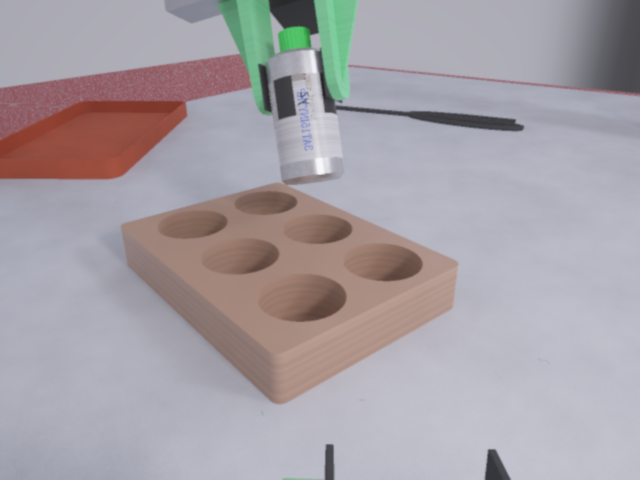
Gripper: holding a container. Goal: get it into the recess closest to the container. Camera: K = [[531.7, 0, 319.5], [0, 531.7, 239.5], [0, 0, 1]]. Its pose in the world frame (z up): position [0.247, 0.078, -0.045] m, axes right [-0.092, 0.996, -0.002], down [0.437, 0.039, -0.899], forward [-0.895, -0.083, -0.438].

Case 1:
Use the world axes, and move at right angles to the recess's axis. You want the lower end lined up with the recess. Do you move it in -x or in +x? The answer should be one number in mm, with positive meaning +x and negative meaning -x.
-10
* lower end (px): (313, 181)
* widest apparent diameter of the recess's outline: 70 px
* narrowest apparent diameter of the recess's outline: 30 px
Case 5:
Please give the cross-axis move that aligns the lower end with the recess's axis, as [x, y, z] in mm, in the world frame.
[-10.2, 0.7, 0.0]
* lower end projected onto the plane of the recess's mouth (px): (314, 236)
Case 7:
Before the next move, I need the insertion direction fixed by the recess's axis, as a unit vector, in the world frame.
[0.00, 0.00, -1.00]
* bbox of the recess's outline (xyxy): [282, 214, 352, 243]
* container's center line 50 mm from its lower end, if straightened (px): (312, 78)
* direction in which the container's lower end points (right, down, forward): [0.13, 0.99, 0.05]
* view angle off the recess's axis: 65°
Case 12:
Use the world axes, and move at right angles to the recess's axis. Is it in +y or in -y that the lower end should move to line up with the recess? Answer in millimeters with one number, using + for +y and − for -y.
1
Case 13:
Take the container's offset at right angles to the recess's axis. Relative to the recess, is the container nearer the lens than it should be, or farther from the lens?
Nearer
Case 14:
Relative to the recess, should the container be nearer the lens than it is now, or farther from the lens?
Farther
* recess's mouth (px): (317, 228)
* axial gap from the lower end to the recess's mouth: 31 mm
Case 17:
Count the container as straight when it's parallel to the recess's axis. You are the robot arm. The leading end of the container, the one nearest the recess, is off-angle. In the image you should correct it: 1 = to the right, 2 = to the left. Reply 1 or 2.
2
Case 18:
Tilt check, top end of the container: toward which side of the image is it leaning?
Left
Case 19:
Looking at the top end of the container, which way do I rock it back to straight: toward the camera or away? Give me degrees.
Toward the camera, 23°
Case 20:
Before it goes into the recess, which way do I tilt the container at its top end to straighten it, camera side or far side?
Camera side
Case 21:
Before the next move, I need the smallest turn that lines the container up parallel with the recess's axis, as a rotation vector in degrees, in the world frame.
[-10, 22, 0]
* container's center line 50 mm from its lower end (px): (300, 81)
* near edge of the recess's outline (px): (317, 243)
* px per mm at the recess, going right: 1.8
